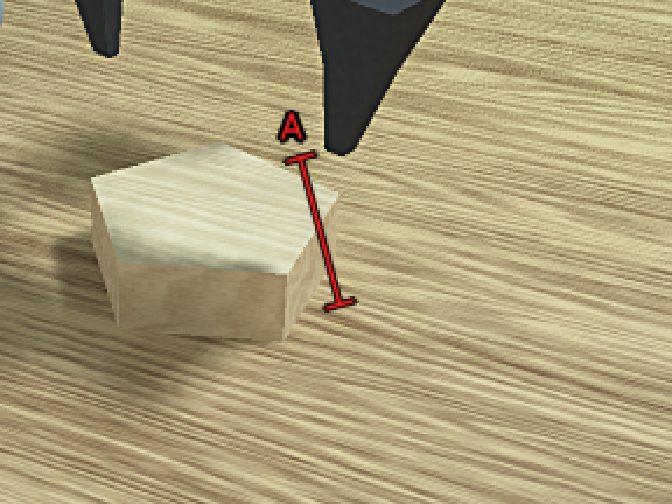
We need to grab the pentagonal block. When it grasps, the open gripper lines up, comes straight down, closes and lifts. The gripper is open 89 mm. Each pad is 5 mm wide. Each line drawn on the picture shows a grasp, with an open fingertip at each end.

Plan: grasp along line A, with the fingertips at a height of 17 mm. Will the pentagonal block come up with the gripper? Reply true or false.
false
